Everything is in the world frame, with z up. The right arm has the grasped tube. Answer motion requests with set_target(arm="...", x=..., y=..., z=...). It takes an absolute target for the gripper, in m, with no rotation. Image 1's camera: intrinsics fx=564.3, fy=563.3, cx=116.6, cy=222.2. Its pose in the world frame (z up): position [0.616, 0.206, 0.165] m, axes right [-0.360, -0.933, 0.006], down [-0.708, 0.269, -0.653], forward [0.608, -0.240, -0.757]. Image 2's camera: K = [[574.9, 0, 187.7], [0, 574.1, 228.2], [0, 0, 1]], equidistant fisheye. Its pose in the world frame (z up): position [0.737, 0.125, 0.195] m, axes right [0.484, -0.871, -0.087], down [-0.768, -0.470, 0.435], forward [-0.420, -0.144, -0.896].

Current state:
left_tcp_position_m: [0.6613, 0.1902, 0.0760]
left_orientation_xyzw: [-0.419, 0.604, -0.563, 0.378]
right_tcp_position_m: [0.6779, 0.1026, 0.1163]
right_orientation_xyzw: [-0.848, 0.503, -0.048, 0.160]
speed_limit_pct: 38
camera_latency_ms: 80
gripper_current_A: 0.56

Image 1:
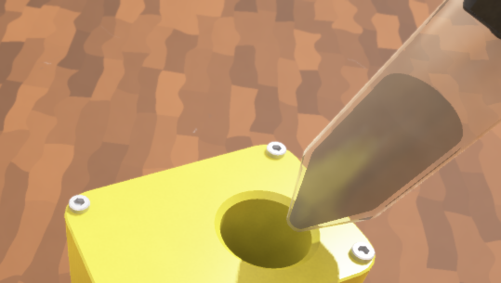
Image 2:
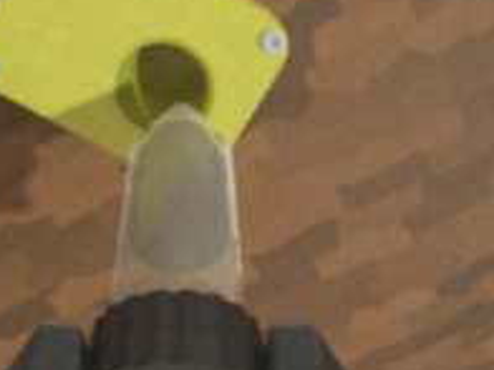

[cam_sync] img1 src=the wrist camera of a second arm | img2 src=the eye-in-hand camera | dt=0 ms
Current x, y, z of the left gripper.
[0.6613, 0.1902, 0.0760]
